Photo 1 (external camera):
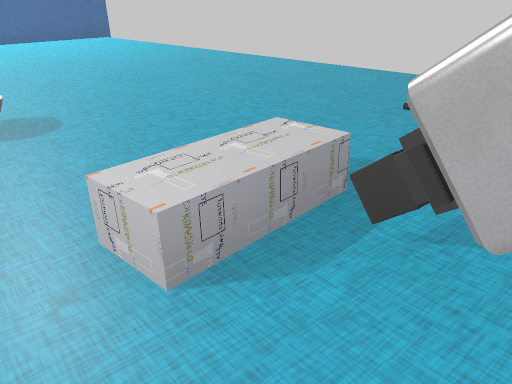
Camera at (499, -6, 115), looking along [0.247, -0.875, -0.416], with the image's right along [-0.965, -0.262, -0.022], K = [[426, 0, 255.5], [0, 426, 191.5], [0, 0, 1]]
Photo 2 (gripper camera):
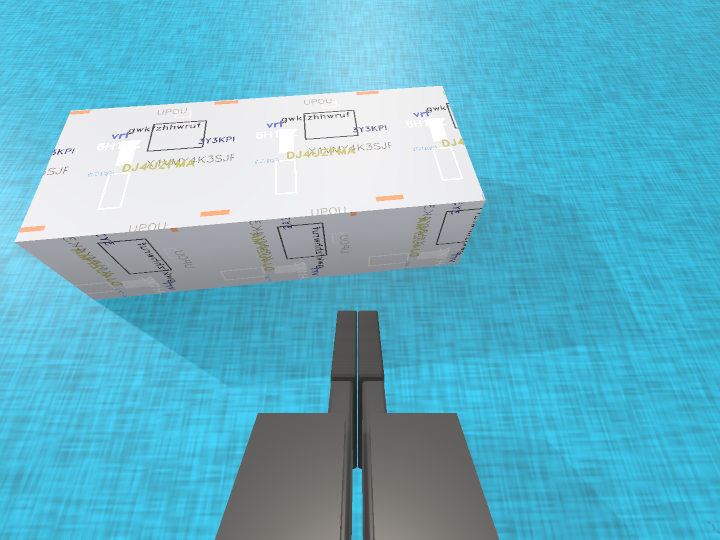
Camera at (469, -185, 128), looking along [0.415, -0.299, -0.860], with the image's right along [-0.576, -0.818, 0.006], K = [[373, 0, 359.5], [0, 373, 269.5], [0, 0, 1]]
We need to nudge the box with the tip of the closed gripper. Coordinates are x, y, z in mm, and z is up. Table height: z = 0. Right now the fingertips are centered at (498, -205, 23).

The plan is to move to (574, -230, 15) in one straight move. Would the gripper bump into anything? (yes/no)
yes

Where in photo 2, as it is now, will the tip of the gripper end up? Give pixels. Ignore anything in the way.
(301, 178)

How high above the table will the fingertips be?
15 mm

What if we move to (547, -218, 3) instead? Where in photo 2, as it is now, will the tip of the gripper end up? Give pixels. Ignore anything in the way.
(313, 253)

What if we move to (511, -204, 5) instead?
(333, 340)

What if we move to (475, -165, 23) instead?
(271, 526)

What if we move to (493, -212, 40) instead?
(390, 331)

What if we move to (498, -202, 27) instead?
(348, 352)
